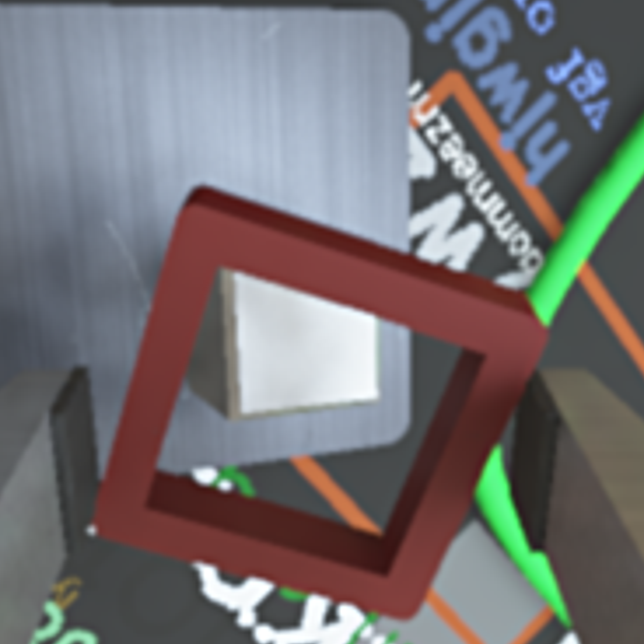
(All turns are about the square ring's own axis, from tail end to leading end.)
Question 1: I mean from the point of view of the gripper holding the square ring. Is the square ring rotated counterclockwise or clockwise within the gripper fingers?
clockwise

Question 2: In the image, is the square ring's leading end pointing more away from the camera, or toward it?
away
